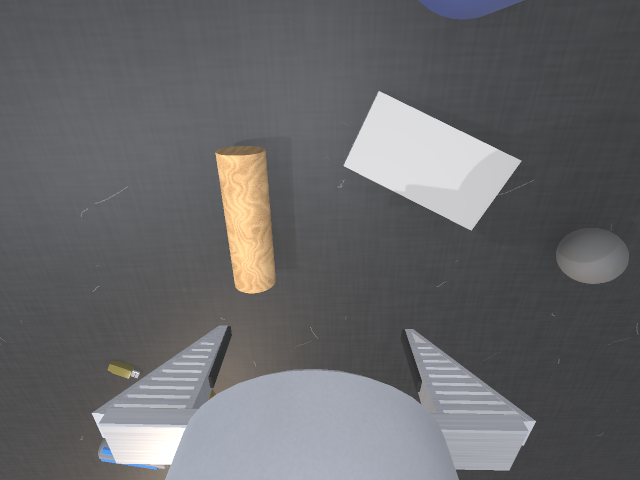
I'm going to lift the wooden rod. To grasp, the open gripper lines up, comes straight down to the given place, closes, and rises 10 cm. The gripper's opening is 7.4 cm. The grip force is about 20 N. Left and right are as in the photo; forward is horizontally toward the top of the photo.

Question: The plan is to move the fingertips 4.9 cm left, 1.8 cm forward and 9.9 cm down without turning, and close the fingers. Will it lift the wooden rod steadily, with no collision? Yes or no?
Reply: Yes

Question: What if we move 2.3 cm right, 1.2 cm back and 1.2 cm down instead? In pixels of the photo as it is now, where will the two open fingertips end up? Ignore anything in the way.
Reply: (287, 331) and (439, 334)

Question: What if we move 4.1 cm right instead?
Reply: (324, 330) and (494, 334)

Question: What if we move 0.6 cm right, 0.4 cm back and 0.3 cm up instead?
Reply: (243, 343) and (414, 346)

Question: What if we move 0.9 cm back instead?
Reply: (233, 345) and (398, 348)
